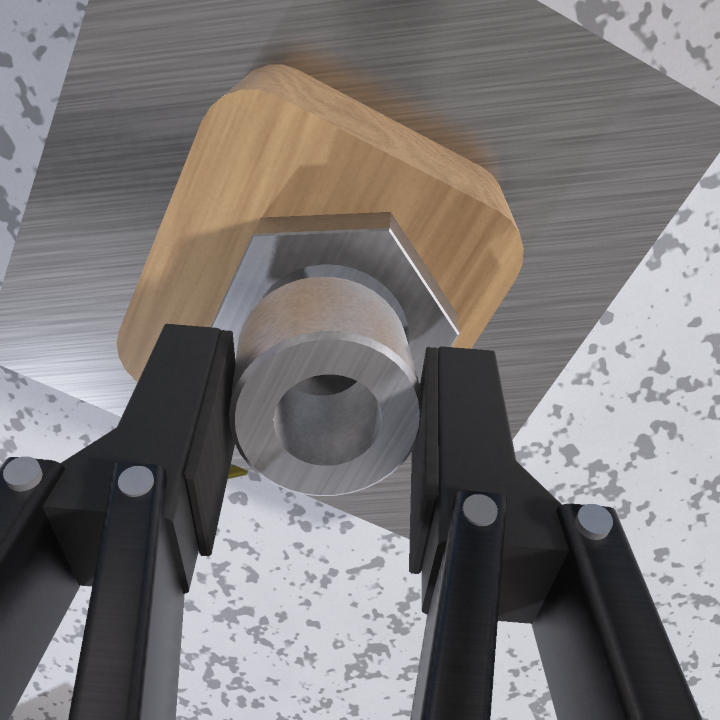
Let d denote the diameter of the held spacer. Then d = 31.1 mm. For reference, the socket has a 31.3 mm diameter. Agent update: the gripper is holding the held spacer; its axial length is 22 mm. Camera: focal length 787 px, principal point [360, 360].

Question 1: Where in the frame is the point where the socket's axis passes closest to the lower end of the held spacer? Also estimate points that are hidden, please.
[325, 367]

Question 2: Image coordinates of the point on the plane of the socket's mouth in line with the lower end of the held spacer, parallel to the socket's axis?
[327, 328]

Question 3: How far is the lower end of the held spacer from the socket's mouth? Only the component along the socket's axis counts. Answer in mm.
11.7 mm

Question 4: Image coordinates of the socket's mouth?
[330, 339]

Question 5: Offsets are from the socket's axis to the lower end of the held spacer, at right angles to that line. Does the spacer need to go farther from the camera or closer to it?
Farther from the camera, by 2.3 mm.

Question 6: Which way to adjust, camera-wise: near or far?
Far.

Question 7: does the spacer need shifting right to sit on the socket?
yes

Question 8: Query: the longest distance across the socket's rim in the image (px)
158 px

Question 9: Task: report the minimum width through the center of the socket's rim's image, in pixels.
141 px

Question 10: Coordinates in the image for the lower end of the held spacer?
[322, 355]

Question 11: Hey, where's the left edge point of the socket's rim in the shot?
[251, 324]

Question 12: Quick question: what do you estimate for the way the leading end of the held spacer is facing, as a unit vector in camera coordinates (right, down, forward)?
[-0.08, -0.48, 0.88]

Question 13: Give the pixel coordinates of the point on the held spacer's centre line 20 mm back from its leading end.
[327, 414]
